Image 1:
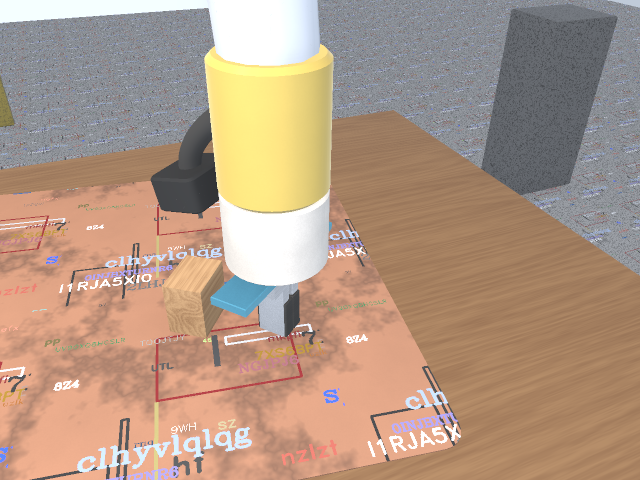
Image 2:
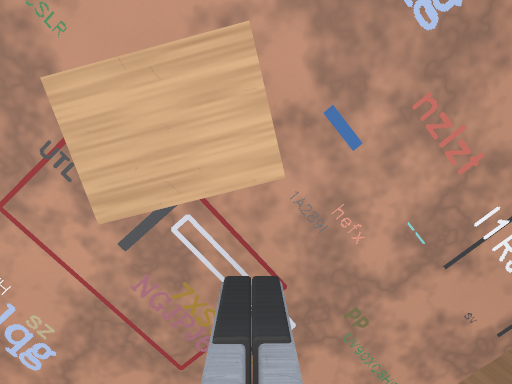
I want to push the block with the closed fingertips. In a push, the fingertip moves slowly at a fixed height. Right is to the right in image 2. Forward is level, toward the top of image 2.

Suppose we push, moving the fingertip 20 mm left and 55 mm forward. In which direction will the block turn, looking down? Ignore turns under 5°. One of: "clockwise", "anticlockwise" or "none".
clockwise

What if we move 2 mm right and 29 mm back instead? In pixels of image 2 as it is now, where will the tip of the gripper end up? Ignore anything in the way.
(258, 374)

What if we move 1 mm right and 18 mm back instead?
(253, 350)
